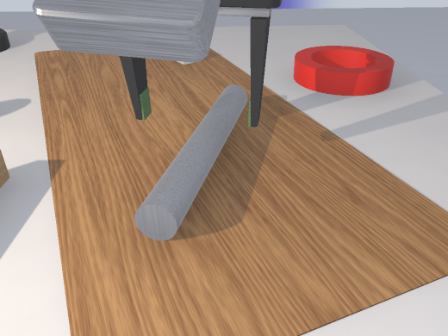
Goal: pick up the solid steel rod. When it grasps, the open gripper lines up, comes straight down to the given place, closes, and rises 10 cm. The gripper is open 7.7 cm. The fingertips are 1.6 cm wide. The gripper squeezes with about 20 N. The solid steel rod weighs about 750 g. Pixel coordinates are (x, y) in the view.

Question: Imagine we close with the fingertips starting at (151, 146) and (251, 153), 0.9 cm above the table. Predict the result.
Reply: It's held firmly, and lifts cleanly.
